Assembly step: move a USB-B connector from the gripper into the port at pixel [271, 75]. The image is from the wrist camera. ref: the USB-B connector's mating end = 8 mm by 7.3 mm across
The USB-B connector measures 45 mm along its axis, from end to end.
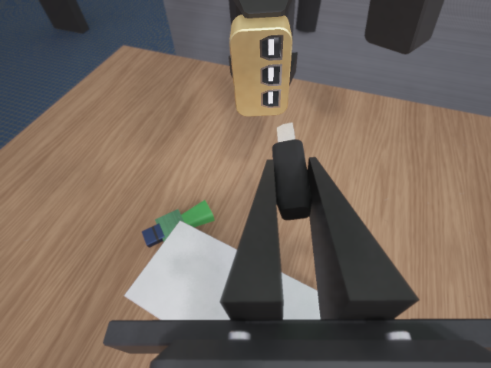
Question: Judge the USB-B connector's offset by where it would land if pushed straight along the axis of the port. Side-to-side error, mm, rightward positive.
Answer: 4.2 mm
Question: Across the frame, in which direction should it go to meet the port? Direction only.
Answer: left
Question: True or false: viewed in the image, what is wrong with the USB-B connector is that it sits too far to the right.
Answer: True
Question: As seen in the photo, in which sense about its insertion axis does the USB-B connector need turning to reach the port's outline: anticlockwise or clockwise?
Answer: clockwise
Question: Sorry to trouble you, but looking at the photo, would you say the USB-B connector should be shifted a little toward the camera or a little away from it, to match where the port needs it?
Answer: toward
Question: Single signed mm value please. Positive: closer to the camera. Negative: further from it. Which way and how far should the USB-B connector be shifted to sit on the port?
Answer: 17.8
